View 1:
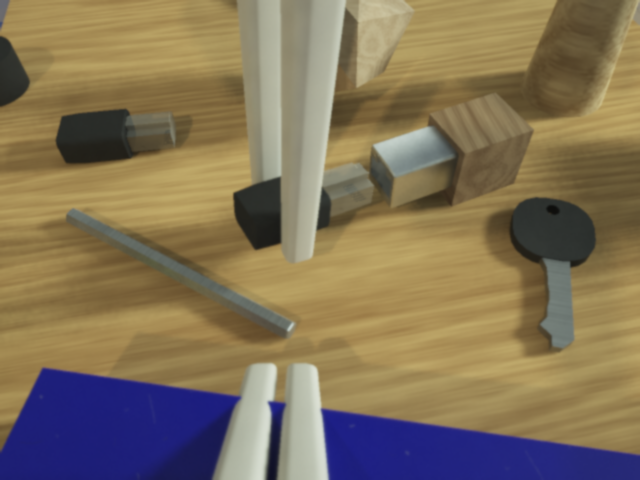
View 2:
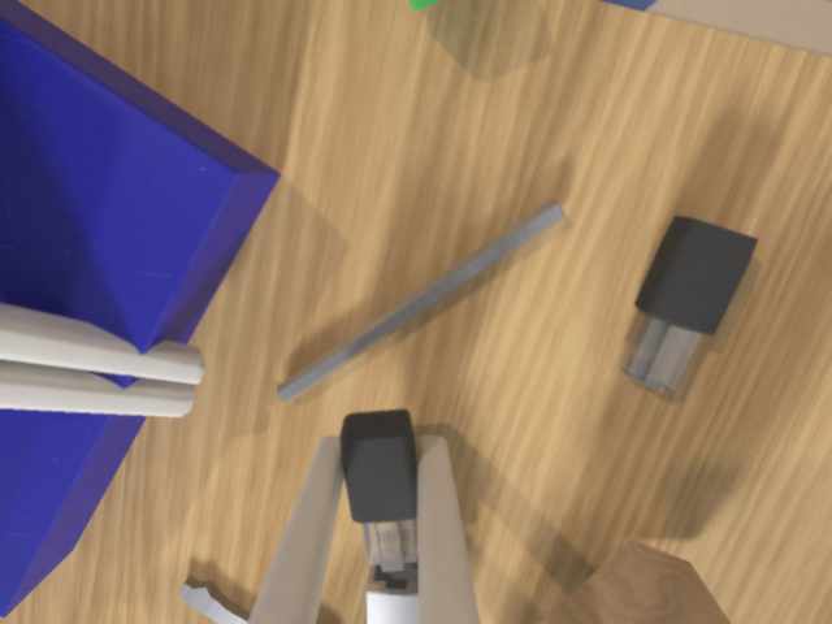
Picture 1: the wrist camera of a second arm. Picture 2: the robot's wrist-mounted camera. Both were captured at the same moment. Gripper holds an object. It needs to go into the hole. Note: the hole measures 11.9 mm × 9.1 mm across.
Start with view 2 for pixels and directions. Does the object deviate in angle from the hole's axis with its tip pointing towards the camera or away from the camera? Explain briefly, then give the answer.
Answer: If it were straight, the object would be seen about 50° from end-on
It's seen about 44° from end-on
Its back end leans 50 - 44 = 6° towards the camera, so its tip points away from the camera
Answer: Away

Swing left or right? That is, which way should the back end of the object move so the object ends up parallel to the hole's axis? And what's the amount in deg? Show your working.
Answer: Tip at [393, 553]
30 mm back along its center line: [379, 451]
If it were straight, that would be at [393, 442]
The difference has a component of 13.3 px left
At about 4.4 px/mm, that's 13.3 / 4.4 = 3.0 mm
Its back end leans asin(3.0 / 30) = 6° that way, so its tip points right
Answer: Right, 6 degrees

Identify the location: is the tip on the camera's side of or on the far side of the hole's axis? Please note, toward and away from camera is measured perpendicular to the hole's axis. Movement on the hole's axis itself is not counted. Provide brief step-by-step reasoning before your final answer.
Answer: View 2: tip at [393, 553], hole at [398, 571]
View 1: tip at [362, 182], hole at [380, 177]
Let g be the gap along the axis, d the offset away from view 2's camera, and s the offset to the right in view 2
s ≈ -1.1 mm
In view 2 it looks 4.0 mm out along the axis: 0.75 g + 0.66 d = 4.0
In view 1 it looks -0.4 mm across the axis (down is positive): 0.71 d - 0.7 s = -0.4
Solving: g = 6.8 mm, d = -1.6 mm
Answer: Camera's side

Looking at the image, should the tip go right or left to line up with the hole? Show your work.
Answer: Tip at [393, 553], hole at [398, 571]
Gap along the axis ≈ 6.8 mm
Pushed straight in, it lands at [393, 576]
Its miss has a component of 4.4 px left
Scale that way ≈ 4.0 px/mm
Offset = 4.4 / 4.0 = 1.1 mm
Answer: Right
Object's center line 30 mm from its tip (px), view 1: [269, 213]
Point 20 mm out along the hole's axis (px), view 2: [397, 502]
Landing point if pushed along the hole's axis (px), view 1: [382, 175]

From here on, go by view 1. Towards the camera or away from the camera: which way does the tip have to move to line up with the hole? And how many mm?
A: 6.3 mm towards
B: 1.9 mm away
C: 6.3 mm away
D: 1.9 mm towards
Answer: B
